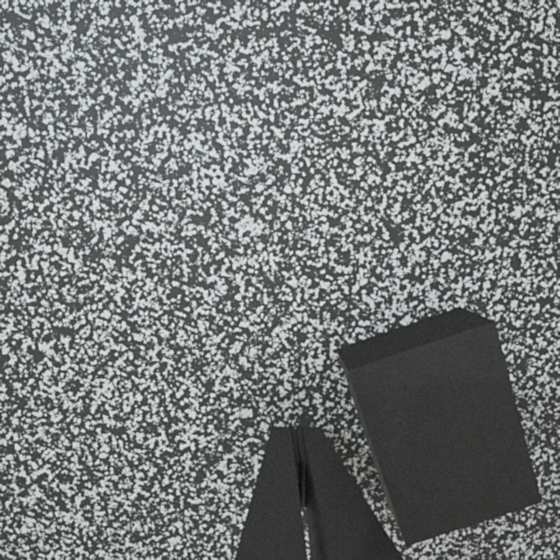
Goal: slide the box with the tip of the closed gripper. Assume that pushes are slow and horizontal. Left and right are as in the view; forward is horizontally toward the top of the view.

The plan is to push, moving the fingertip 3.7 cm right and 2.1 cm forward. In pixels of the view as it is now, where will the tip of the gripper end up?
(396, 388)

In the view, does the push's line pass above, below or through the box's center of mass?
Above it

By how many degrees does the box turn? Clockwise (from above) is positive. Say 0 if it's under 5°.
29
